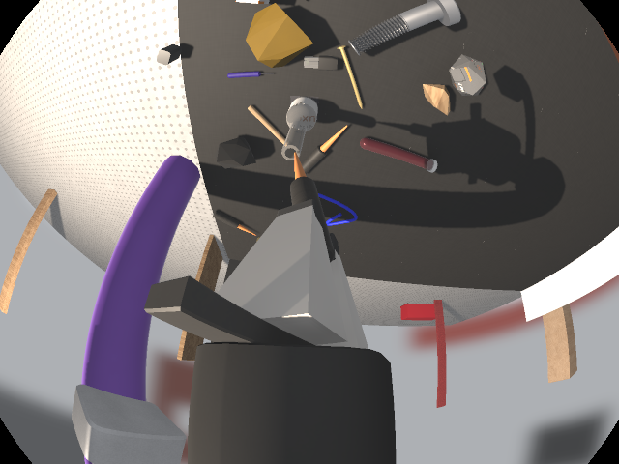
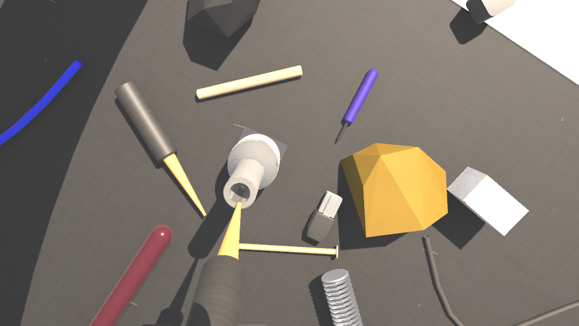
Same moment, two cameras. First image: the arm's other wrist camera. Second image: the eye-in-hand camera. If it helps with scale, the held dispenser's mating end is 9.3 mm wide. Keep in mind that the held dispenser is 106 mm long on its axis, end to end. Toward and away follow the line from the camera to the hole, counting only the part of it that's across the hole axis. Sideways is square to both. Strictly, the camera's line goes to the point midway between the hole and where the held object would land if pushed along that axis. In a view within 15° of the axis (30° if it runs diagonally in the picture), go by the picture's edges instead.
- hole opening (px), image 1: (290, 153)
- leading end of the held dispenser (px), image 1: (295, 152)
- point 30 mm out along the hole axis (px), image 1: (284, 175)
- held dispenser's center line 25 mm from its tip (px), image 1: (298, 167)
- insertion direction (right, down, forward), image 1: [0.08, -0.80, 0.59]
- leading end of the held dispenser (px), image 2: (239, 203)
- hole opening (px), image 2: (239, 193)
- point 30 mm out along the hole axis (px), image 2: (230, 211)
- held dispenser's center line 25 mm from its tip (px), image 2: (232, 234)
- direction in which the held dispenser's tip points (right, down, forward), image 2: [0.00, -0.41, 0.91]
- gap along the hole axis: 2 mm
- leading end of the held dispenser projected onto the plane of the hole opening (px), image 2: (239, 202)
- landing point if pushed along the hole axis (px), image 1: (295, 151)
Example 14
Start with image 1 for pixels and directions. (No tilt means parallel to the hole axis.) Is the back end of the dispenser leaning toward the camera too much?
Yes
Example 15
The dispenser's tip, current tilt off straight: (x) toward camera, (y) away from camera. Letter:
y
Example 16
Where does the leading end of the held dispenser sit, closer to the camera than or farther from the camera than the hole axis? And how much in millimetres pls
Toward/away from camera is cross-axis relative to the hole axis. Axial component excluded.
3 mm closer
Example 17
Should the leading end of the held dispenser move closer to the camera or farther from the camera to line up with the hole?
farther
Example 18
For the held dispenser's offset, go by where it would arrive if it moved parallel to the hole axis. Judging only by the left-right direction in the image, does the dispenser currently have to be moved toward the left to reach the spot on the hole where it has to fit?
Yes
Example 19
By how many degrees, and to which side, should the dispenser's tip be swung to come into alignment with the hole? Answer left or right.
11.2 degrees, right
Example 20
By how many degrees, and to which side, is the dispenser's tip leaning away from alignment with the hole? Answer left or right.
11.2 degrees, left
